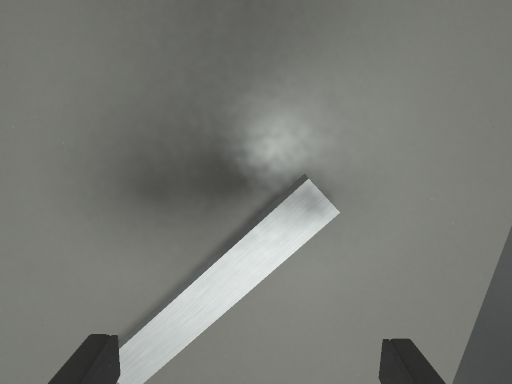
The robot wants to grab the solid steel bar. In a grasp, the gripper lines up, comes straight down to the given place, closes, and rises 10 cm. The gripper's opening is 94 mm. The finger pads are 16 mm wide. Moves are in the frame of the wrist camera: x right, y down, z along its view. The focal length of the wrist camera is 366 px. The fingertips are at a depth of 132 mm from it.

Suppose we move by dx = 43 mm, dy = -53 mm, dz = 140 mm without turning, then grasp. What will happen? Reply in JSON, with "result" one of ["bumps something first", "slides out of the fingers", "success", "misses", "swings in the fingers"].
{"result": "slides out of the fingers"}

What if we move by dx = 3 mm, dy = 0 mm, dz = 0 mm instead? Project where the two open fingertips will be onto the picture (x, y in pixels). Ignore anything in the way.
(129, 354) and (389, 357)

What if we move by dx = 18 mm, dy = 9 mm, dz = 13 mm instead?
(176, 362) and (413, 365)

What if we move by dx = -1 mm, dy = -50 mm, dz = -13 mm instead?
(102, 217) and (390, 222)
